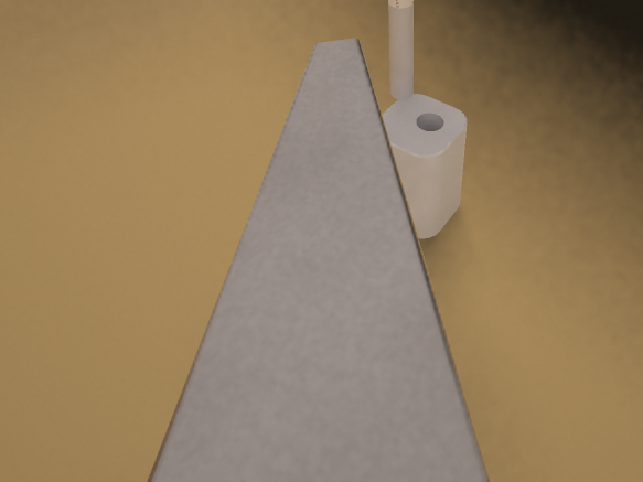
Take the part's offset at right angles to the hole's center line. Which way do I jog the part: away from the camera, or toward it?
toward
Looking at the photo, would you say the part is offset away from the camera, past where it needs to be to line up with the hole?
Yes
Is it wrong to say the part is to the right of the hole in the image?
Yes
